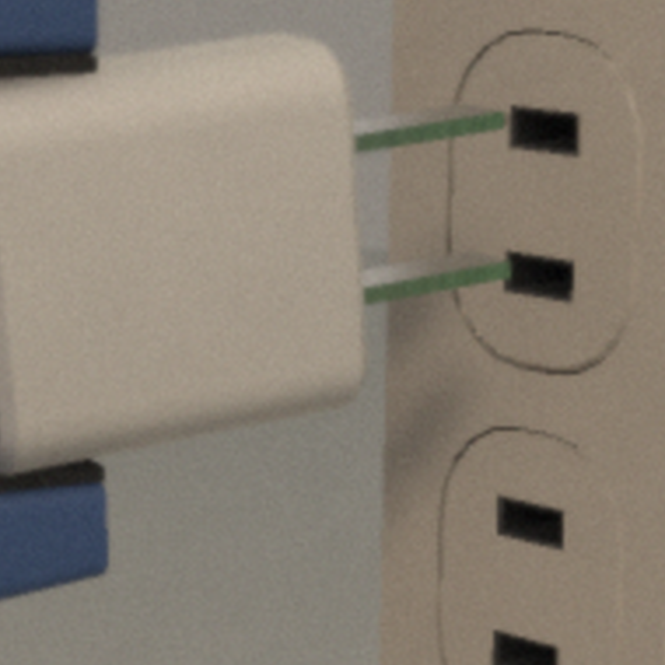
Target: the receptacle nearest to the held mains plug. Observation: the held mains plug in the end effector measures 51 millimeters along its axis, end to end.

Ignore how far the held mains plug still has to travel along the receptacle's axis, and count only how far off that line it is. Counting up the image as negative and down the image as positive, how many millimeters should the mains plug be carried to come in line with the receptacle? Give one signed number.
+1.7 mm
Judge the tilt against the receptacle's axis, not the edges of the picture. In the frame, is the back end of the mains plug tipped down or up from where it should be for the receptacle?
down
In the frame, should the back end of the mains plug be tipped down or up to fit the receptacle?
up
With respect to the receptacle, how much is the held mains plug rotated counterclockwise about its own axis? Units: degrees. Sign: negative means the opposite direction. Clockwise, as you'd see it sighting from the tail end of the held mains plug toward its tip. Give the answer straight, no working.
0
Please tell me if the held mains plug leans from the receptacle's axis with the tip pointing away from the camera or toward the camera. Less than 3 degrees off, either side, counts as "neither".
Toward
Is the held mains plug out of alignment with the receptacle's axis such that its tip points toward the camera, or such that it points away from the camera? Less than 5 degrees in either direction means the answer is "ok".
Toward
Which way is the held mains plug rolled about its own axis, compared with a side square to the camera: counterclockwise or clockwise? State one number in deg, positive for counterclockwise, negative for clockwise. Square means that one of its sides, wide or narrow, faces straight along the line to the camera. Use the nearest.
-12
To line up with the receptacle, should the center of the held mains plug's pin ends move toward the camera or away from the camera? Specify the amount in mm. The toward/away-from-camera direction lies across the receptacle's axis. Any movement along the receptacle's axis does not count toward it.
2.5 mm away
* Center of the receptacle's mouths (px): (541, 204)
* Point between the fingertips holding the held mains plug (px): (75, 263)
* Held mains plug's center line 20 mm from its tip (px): (287, 225)
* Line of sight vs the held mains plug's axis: 60 degrees
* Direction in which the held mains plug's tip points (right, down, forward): [0.88, -0.24, 0.41]
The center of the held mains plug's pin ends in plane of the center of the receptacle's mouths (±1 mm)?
No
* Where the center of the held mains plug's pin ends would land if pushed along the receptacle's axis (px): (560, 182)
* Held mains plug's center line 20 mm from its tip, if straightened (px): (320, 208)
